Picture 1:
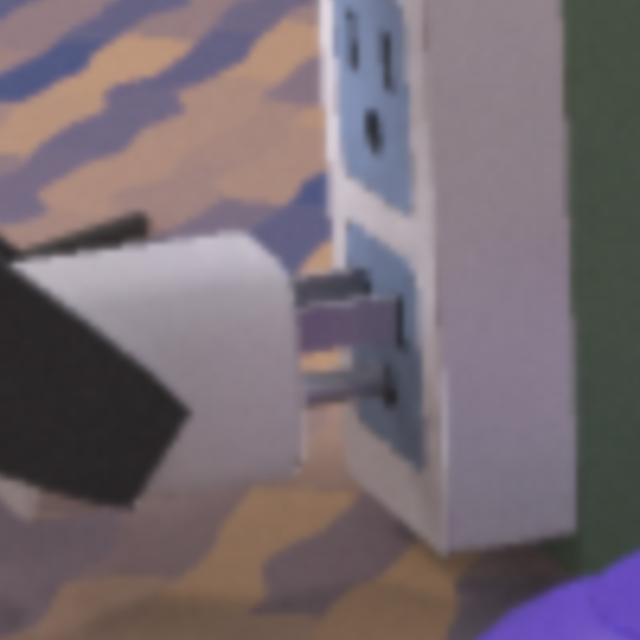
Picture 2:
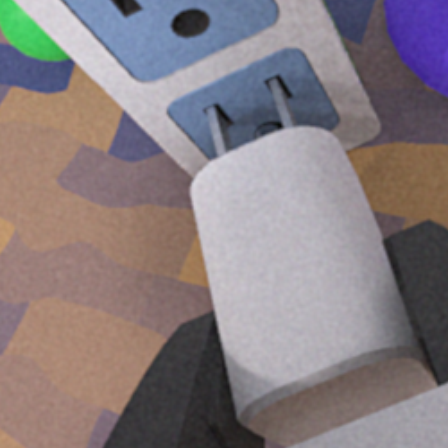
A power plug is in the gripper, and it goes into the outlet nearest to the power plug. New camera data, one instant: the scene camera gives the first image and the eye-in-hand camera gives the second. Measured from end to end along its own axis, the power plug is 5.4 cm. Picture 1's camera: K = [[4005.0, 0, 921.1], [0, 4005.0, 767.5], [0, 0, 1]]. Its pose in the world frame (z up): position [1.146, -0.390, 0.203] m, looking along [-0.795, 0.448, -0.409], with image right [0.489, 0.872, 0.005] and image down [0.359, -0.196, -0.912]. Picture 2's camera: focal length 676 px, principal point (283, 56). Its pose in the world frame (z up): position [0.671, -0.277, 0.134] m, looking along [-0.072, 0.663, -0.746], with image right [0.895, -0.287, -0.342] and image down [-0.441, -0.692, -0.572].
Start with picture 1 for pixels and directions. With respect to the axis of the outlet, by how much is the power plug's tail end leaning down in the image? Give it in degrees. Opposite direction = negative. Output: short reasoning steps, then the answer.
Tip at (382, 338)
30 mm back along its center line: (171, 369)
If it were straight, that would be at (171, 369)
The difference has a component of 0.0 px up in the image
At about 7.52 px/mm, that's 0.0 / 7.52 = 0.0 mm
Its tail end leans asin(0.0 / 30) = 0° that way
Answer: 0

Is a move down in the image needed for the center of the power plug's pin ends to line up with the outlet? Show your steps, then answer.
Tip at (382, 338), outlet at (384, 345)
Gap along the axis ≈ 0.1 mm
Pushed straight in, it lands at (383, 337)
Its miss has a component of 7.6 px up in the image
Scale that way ≈ 7.34 px/mm
Offset = 7.6 / 7.34 = 1.0 mm
Answer: Yes
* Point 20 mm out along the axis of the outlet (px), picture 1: (245, 366)
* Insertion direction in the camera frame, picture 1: [0.88, -0.19, 0.43]
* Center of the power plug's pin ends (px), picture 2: (255, 115)
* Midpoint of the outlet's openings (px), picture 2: (258, 116)
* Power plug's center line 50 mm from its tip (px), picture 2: (338, 376)
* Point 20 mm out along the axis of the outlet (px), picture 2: (286, 203)
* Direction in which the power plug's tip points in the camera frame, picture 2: [-0.27, -0.70, 0.66]
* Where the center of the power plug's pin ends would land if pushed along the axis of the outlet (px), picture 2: (255, 114)

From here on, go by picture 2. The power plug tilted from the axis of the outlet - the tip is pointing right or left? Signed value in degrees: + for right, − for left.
0
